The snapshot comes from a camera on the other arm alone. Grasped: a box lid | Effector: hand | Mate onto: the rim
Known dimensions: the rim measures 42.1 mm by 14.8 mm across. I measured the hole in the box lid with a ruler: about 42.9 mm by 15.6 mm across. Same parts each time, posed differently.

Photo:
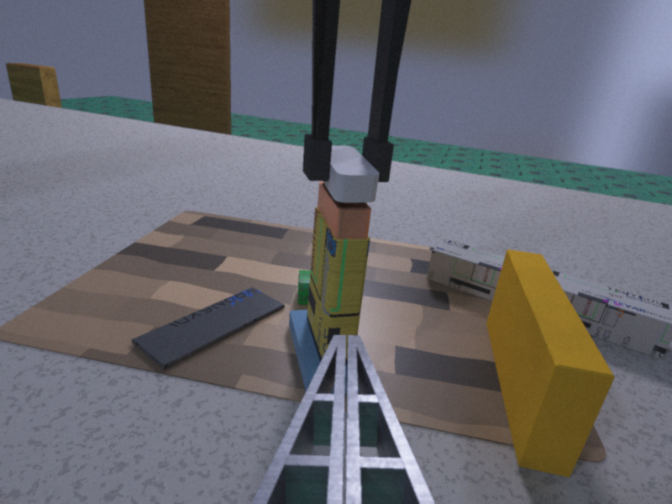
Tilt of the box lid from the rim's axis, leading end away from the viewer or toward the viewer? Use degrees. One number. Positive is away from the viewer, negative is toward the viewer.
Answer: 3.1
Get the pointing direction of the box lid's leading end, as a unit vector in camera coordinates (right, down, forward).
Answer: [-0.09, 0.88, 0.46]

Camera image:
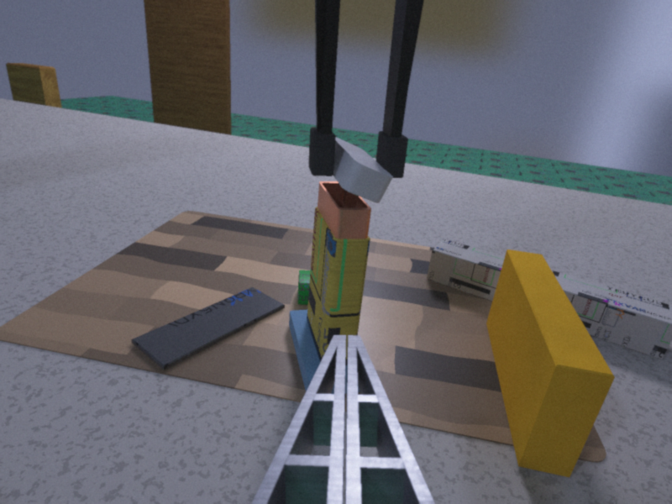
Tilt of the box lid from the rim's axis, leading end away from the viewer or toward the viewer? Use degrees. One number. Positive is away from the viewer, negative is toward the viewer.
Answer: -3.6
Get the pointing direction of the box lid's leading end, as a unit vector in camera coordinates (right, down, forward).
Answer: [-0.43, 0.84, 0.34]

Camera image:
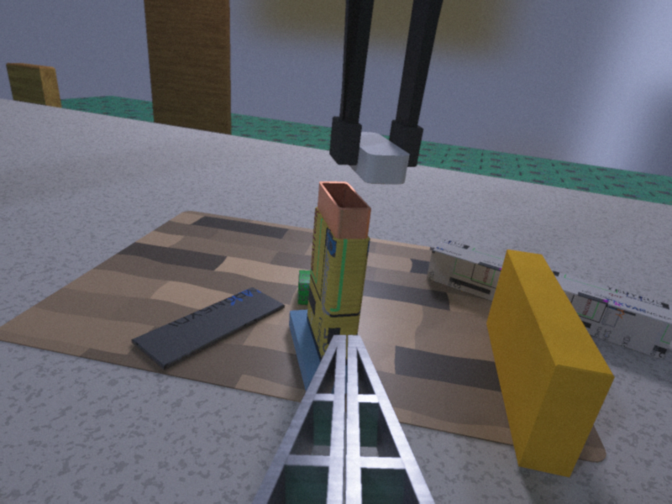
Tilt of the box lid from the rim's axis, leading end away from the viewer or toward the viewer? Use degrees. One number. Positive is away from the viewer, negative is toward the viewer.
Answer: 1.5
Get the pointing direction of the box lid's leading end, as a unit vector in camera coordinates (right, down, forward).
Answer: [-0.09, 0.89, 0.44]

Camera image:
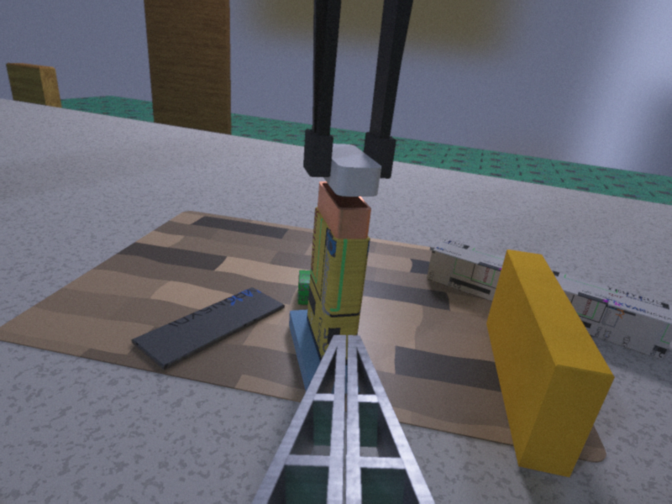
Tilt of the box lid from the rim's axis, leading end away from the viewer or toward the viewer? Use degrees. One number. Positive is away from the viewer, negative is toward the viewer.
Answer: 0.0
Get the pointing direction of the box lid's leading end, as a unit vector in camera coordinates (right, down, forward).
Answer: [-0.09, 0.91, 0.42]
